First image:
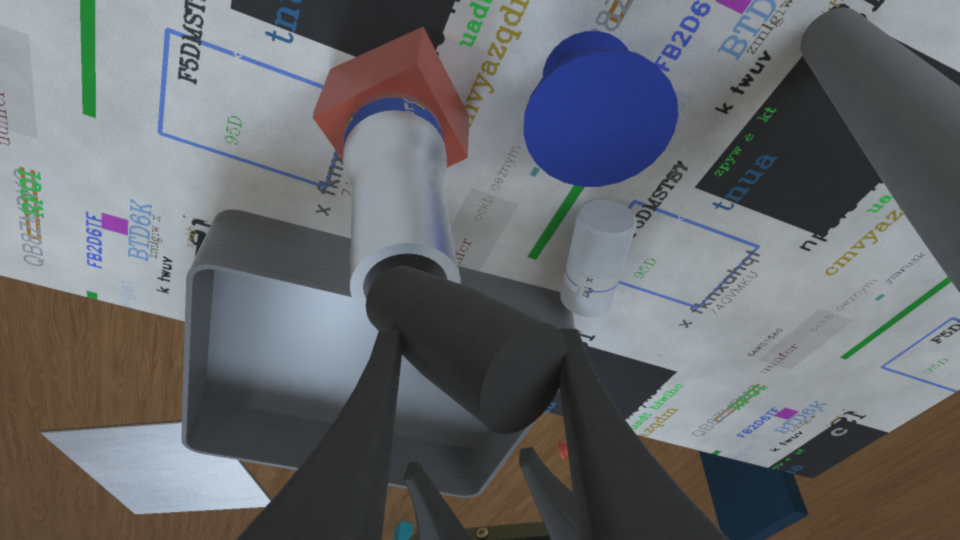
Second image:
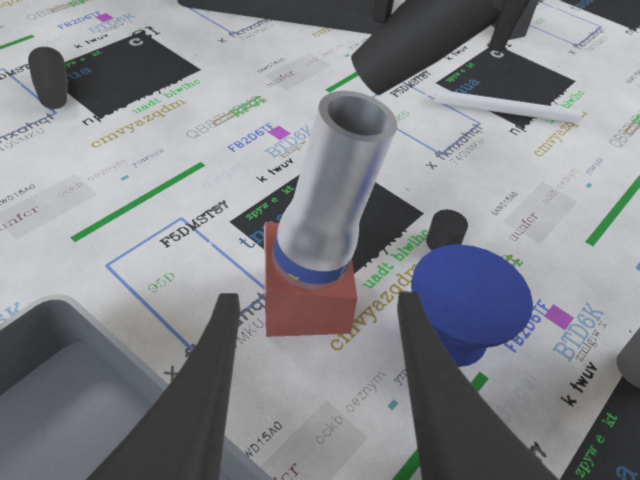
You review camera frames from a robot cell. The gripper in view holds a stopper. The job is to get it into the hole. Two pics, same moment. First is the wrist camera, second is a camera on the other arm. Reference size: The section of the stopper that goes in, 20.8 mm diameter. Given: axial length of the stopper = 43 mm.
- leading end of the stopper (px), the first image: (396, 298)
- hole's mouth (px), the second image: (358, 115)
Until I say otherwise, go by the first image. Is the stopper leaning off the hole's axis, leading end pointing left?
yes
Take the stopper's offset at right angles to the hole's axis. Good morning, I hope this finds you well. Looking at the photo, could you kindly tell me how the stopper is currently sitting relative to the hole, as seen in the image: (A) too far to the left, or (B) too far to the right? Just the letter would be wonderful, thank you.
A
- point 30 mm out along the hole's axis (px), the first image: (413, 378)
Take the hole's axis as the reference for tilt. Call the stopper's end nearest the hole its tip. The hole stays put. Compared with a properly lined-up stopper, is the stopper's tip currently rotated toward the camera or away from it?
The tip is rotated 16° away from the camera.
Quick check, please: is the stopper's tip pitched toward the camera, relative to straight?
No
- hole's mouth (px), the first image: (406, 286)
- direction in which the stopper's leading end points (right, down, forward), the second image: [-0.74, 0.46, 0.49]
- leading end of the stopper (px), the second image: (366, 74)
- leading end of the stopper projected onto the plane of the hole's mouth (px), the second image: (357, 103)
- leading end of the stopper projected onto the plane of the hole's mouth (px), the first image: (394, 267)
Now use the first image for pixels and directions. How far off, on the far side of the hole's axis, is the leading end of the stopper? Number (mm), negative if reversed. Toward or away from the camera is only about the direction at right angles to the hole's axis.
-6.5
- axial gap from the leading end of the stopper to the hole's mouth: 11.2 mm
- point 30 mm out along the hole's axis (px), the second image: (386, 32)
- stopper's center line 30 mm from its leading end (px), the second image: (444, 14)
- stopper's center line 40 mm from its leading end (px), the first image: (514, 372)
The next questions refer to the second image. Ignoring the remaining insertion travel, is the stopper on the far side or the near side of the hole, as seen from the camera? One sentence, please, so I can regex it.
It is on the far side.
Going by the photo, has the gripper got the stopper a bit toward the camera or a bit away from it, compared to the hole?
A bit away from the camera, 6.8 mm.
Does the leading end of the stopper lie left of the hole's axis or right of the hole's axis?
left
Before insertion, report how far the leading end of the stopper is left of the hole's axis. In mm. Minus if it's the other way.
1.7
